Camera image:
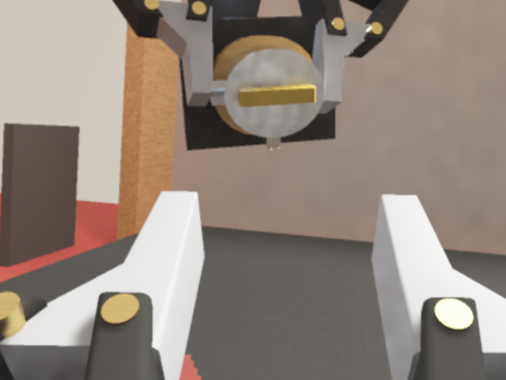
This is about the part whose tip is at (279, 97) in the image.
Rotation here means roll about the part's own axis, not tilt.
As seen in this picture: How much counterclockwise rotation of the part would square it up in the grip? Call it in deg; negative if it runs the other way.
-7.7
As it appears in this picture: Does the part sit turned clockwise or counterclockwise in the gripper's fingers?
Counterclockwise
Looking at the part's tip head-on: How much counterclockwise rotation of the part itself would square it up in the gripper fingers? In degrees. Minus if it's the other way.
-7.7
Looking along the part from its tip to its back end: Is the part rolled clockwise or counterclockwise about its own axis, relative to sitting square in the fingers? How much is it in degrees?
Counterclockwise, 7.7°
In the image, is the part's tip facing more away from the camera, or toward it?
Toward
